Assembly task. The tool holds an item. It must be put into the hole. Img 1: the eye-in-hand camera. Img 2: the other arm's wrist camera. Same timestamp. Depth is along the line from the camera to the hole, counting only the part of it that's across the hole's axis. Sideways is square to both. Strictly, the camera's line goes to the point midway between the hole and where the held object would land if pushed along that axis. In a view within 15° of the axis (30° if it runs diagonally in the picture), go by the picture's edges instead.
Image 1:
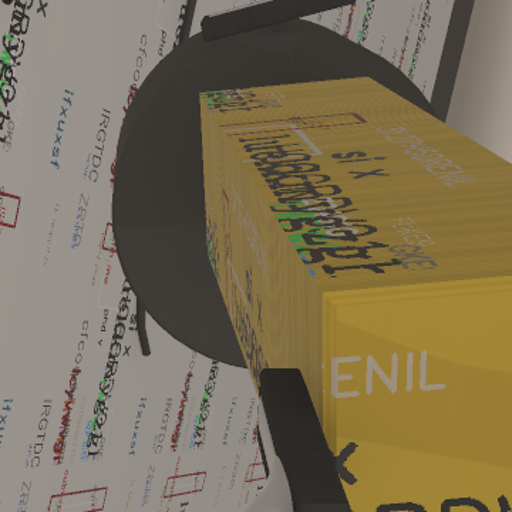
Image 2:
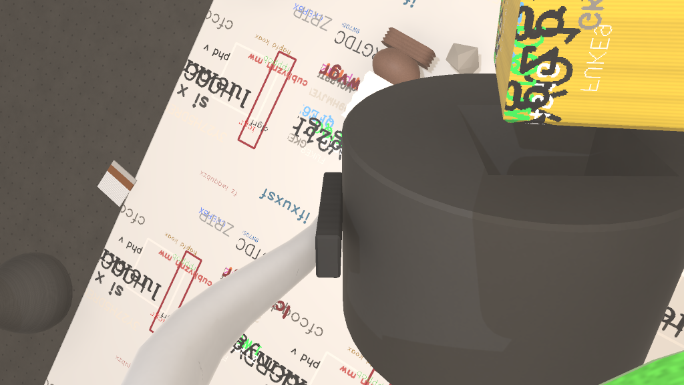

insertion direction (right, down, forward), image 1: [0.04, -0.40, 0.92]

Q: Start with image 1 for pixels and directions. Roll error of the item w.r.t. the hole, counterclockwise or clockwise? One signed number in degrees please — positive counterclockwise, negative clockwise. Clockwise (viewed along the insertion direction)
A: -10
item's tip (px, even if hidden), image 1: (284, 167)

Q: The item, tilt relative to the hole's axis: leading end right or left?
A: left

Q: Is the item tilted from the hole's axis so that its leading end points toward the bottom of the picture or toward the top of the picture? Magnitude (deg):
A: up, 1°
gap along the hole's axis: 8.5 mm
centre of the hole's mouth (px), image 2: (553, 135)
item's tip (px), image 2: (582, 93)
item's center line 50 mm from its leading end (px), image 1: (331, 229)
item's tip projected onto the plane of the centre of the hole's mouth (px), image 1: (279, 159)
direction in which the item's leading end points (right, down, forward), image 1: [0.00, -0.41, 0.91]

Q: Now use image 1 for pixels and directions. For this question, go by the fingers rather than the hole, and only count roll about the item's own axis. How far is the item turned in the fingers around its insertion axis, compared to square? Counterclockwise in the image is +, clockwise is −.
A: 4°
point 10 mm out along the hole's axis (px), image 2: (563, 90)
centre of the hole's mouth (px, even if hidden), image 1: (294, 179)
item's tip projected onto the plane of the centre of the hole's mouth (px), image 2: (573, 131)

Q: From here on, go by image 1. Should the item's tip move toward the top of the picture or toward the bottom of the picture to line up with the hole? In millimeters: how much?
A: down, 4.4 mm

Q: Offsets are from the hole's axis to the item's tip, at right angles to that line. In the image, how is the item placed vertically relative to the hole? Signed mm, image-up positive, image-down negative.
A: +4.4 mm
